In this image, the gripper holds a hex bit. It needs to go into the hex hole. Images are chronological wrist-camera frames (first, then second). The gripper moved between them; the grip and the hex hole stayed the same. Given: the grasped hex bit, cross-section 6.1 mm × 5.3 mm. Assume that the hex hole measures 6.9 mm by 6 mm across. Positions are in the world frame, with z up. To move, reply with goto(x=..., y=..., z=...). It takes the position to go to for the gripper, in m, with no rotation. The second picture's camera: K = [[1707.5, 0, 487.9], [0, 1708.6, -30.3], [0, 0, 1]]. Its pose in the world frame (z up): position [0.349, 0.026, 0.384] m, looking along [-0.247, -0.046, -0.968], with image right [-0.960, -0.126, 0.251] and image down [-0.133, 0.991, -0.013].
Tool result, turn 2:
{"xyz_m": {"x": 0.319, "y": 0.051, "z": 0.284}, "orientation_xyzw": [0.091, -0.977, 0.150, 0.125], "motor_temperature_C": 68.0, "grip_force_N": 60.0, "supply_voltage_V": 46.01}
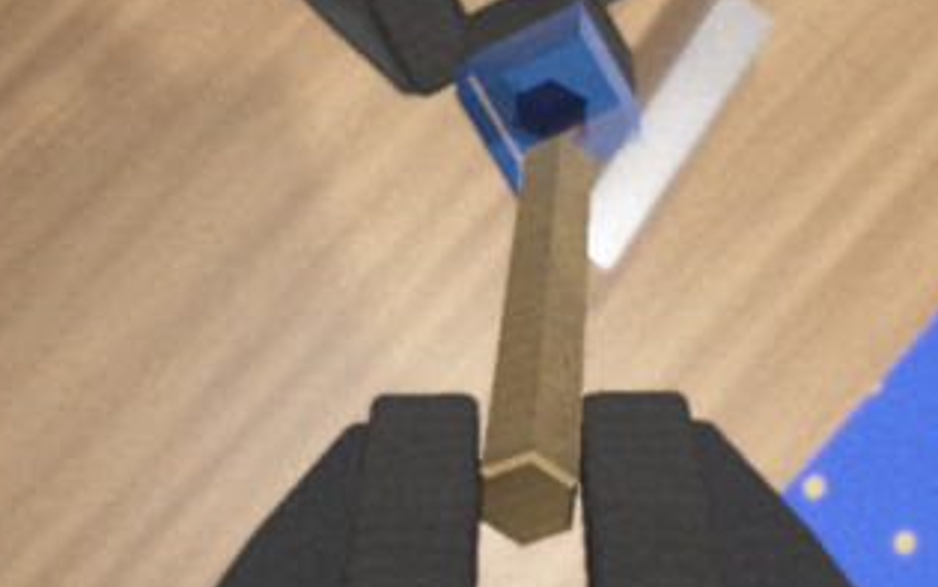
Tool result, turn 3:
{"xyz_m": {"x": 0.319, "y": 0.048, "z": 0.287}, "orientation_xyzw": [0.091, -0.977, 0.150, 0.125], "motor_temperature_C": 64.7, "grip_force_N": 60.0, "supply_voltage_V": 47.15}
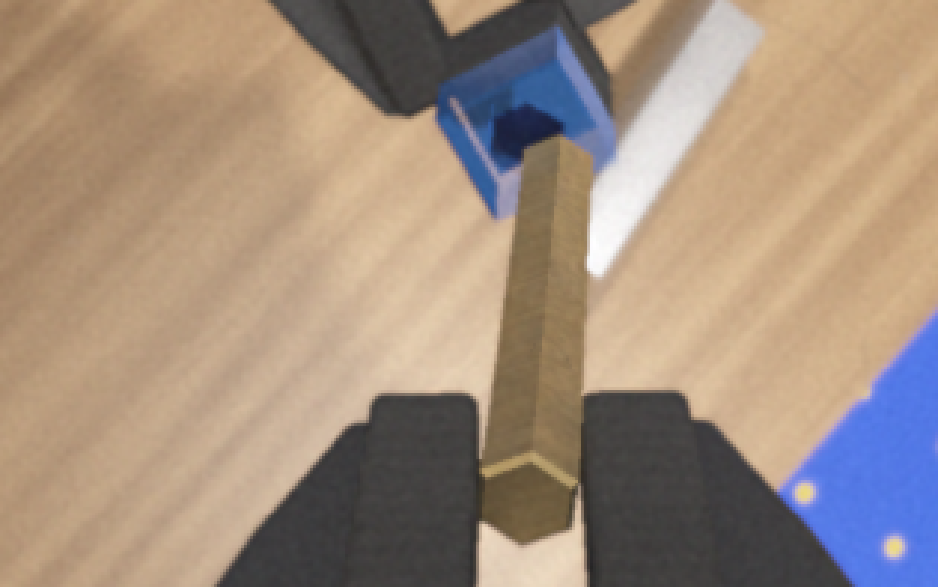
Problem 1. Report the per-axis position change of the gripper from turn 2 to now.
{"x": 0.000, "y": -0.003, "z": 0.003}

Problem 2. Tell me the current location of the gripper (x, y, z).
{"x": 0.319, "y": 0.048, "z": 0.287}
